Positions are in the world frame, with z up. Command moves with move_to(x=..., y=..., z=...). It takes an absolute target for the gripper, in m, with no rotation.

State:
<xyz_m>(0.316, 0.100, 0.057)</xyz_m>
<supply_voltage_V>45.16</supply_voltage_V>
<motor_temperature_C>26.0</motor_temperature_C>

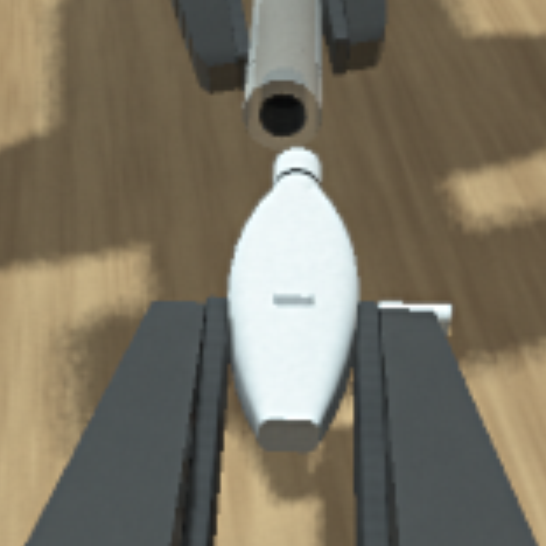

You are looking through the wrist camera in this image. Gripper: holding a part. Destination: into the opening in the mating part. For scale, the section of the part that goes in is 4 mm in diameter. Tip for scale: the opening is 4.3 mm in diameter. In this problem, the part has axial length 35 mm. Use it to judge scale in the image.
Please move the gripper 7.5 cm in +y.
move_to(x=0.316, y=0.175, z=0.057)
